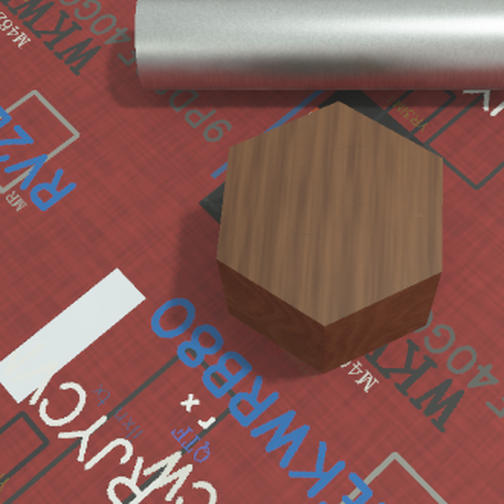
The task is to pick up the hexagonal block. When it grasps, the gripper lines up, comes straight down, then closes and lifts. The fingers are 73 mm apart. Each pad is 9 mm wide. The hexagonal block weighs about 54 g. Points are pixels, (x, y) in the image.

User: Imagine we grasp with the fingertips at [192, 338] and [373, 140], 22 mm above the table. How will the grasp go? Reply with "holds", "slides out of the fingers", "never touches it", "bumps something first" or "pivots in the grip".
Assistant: holds
